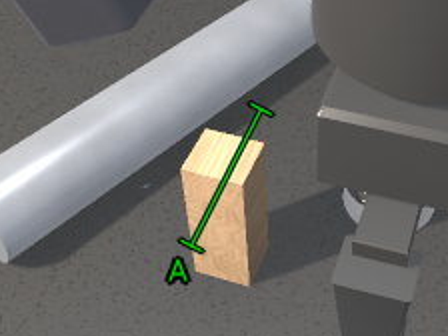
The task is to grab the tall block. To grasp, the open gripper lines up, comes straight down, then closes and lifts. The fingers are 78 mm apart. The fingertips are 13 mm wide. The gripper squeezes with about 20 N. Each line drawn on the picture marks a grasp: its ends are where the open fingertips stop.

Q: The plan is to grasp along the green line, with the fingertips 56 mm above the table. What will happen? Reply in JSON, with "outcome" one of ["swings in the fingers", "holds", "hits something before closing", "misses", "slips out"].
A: {"outcome": "holds"}
